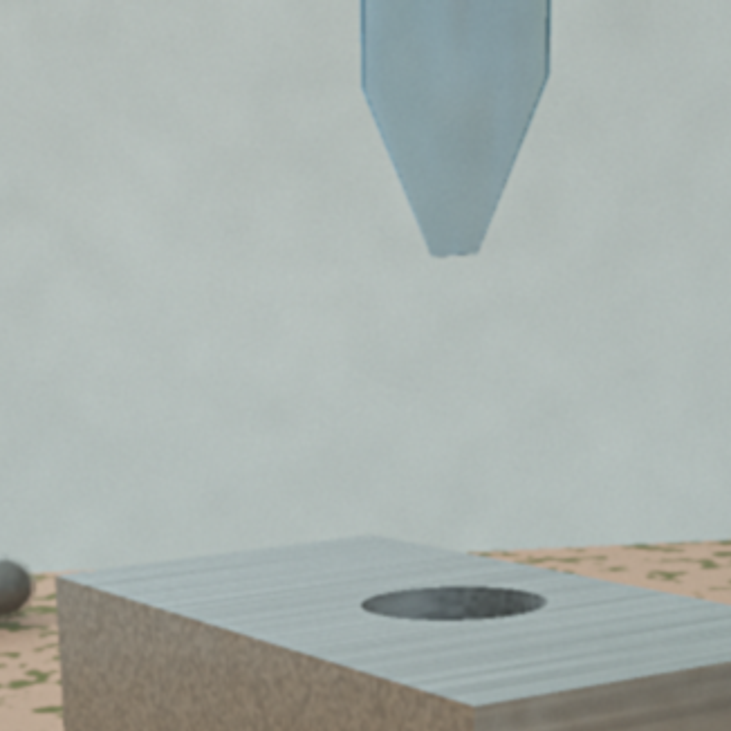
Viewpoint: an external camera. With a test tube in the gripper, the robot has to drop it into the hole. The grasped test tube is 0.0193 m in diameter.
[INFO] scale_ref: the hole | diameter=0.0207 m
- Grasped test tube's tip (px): [454, 255]
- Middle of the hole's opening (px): [453, 602]
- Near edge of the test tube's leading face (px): [454, 255]
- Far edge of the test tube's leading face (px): [454, 255]
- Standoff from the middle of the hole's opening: 37.4 mm
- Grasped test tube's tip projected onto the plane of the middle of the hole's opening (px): [453, 602]
